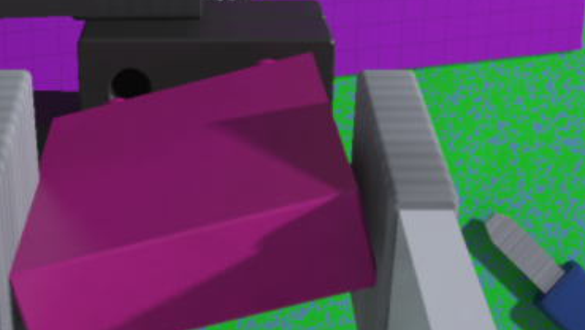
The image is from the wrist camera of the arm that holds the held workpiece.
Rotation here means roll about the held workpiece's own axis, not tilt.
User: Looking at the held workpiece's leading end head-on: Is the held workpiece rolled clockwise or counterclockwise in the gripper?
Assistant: clockwise

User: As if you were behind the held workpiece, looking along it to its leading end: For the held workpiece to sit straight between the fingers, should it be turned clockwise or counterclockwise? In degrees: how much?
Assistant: clockwise, 15 degrees

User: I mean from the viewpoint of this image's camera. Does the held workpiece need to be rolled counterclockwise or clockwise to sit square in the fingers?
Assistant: clockwise

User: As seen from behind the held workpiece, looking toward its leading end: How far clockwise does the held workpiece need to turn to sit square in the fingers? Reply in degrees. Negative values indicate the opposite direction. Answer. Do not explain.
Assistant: 15
